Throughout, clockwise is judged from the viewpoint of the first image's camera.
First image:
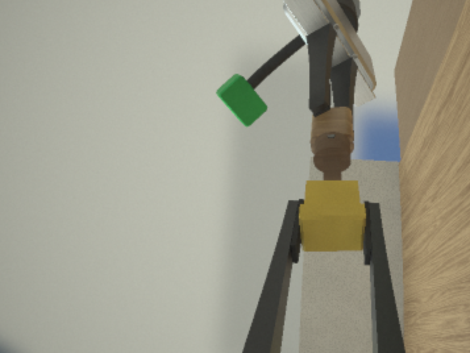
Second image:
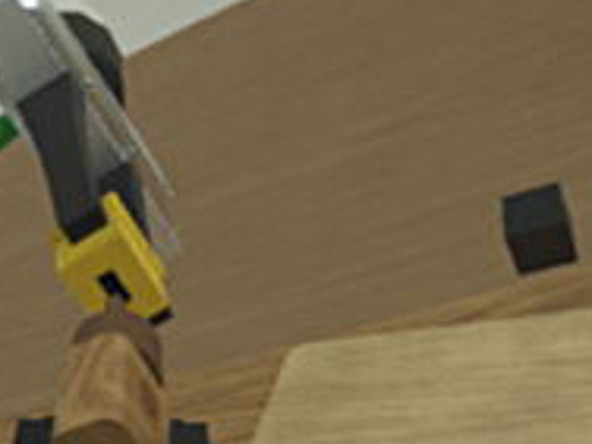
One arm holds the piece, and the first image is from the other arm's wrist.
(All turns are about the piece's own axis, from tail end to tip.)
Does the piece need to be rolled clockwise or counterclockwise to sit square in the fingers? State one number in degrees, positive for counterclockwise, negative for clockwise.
27
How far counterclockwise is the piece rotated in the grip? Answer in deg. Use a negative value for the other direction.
-27
